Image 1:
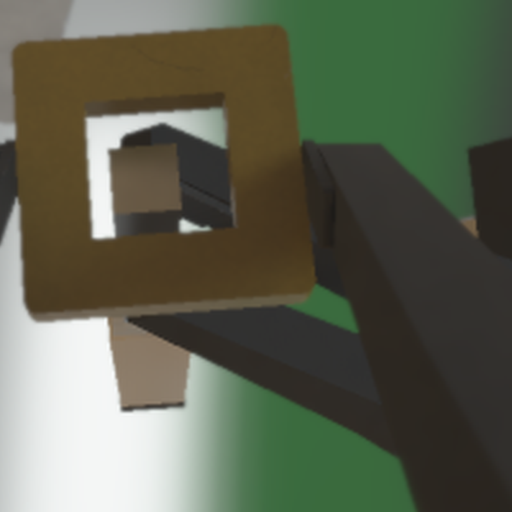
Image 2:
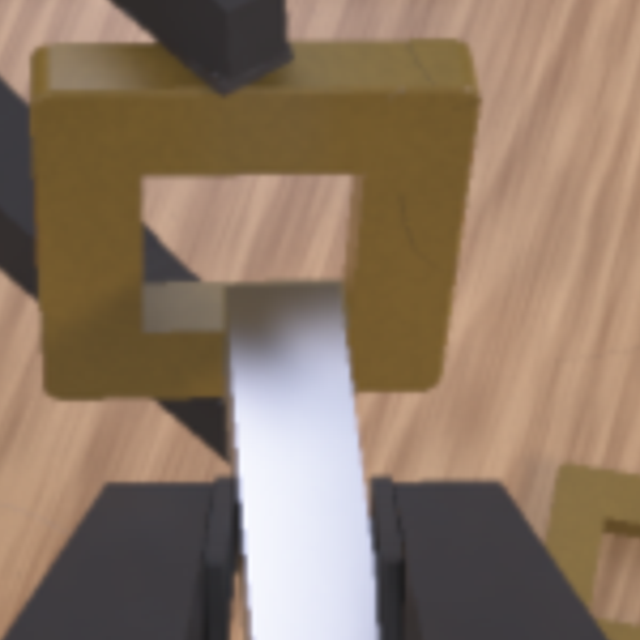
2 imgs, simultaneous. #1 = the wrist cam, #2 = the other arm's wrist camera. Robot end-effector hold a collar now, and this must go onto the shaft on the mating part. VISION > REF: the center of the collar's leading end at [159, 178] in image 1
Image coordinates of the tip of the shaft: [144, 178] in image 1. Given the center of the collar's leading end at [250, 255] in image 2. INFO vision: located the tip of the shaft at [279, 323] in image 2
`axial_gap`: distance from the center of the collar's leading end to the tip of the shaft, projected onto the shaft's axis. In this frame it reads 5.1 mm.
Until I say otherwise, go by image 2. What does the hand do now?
It's lined up and straight, so guide it straight on.
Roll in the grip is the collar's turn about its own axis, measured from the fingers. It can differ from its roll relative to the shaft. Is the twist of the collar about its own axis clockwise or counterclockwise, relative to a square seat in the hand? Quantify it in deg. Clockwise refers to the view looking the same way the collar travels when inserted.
counterclockwise, 4 degrees
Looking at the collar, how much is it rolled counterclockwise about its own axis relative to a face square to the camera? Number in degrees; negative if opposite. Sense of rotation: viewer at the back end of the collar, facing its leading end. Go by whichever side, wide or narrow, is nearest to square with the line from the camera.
6
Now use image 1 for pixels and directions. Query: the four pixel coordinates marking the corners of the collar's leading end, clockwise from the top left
[15, 60], [282, 41], [312, 303], [28, 324]
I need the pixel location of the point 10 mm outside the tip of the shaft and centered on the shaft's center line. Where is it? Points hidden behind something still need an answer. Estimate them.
[143, 149]
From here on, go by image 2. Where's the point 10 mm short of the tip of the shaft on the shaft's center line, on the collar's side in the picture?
[269, 221]
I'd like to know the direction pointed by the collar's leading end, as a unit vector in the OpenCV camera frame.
[0.08, 0.75, -0.66]
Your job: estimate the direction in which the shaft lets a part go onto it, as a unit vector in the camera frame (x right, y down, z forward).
[0.07, 0.75, -0.66]
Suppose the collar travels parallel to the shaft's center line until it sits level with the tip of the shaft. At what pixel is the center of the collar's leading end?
[255, 308]
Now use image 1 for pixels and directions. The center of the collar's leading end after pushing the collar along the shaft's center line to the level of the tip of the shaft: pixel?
[159, 192]
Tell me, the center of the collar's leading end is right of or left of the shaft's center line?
right
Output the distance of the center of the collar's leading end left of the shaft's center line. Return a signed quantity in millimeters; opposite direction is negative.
-1.6
